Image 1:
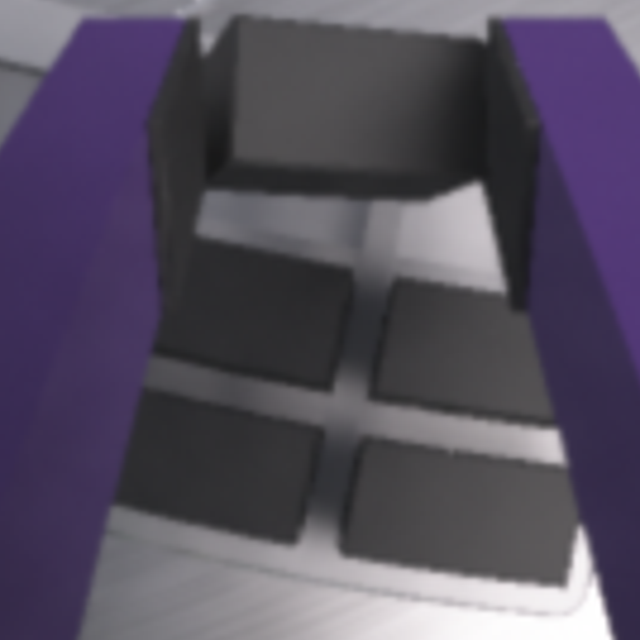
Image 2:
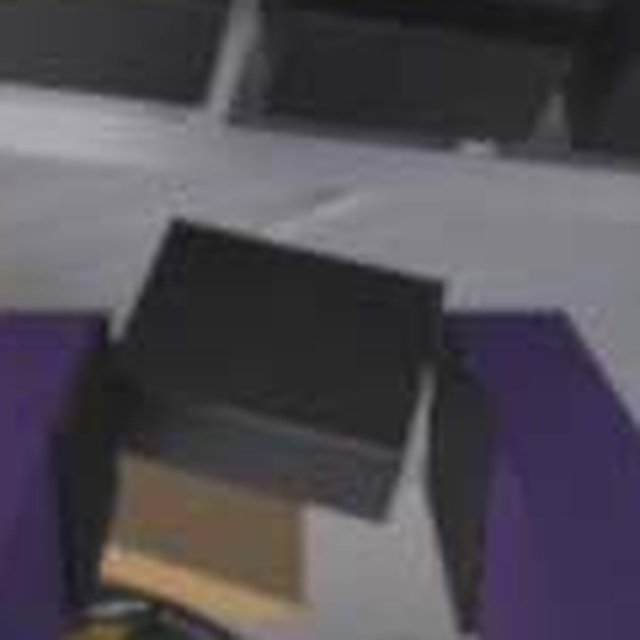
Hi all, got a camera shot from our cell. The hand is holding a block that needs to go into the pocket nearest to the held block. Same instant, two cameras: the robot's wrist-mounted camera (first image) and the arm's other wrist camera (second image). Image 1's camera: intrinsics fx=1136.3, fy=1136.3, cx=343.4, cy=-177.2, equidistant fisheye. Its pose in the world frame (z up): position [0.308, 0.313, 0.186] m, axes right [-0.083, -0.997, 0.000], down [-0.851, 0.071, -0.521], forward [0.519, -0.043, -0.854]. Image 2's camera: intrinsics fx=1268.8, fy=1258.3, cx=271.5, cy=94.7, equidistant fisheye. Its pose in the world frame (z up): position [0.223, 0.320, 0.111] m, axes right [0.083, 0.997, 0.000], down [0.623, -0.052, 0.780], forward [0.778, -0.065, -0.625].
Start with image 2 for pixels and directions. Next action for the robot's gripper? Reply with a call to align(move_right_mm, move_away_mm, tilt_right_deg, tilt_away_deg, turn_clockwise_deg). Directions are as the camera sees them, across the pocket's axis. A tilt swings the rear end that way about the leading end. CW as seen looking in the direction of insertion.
align(7.0, 1.7, 16, 5, 11)
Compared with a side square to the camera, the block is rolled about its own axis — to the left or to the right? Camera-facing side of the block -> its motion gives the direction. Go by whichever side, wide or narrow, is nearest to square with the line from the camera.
left
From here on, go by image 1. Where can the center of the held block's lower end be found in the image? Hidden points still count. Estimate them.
[313, 133]
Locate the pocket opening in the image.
[273, 175]
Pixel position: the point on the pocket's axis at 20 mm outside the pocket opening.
[265, 142]
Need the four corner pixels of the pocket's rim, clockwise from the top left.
[189, 101], [384, 140], [362, 249], [162, 208]
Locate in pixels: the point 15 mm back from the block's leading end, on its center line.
[346, 111]
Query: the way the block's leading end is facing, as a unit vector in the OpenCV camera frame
[-0.28, 0.43, 0.85]
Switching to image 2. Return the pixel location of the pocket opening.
[357, 99]
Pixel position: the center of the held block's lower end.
[306, 290]
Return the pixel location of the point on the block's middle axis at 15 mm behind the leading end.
[269, 398]
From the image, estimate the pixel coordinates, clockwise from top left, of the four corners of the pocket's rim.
[248, 38], [497, 71], [453, 153], [223, 126]
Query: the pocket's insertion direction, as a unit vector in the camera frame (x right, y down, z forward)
[0.00, -0.78, 0.63]
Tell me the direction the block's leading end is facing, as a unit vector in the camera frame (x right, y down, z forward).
[0.28, -0.70, 0.66]
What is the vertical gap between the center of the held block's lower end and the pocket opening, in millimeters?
29
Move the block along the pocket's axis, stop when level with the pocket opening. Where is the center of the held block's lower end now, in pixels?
[303, 93]
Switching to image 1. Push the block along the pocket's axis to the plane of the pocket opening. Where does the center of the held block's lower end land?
[318, 183]
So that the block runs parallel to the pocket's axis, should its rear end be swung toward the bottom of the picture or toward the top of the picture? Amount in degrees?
4° up
